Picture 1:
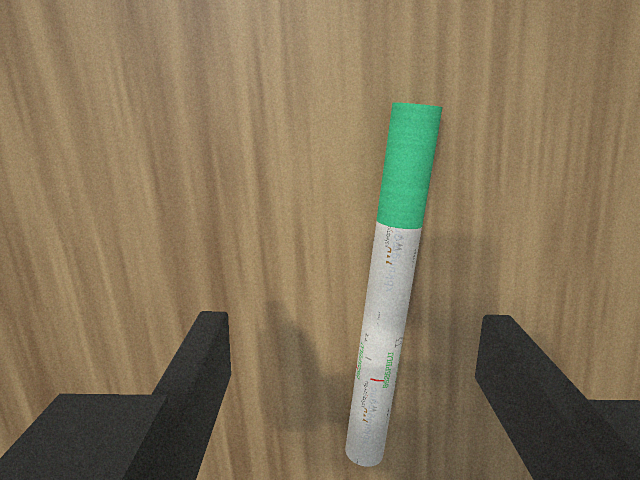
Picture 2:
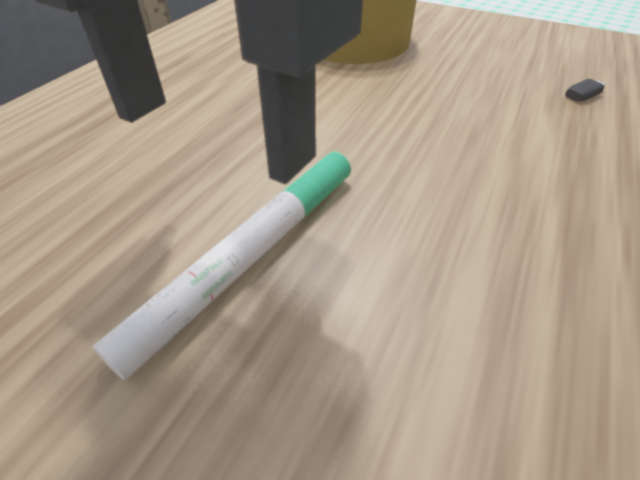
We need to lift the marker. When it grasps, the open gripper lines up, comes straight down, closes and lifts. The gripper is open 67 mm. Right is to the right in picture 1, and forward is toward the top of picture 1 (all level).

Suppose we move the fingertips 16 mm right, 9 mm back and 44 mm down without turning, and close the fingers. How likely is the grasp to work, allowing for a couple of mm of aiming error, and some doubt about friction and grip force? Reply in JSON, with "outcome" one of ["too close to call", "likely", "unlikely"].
{"outcome": "too close to call"}

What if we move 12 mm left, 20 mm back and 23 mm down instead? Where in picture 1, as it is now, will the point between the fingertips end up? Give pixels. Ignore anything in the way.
(310, 362)

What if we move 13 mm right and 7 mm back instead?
(400, 367)

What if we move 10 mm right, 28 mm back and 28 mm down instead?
(375, 374)

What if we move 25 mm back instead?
(352, 419)

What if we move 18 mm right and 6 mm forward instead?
(423, 323)

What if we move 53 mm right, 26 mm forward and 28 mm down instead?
(516, 226)

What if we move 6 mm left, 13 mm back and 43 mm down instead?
(329, 315)
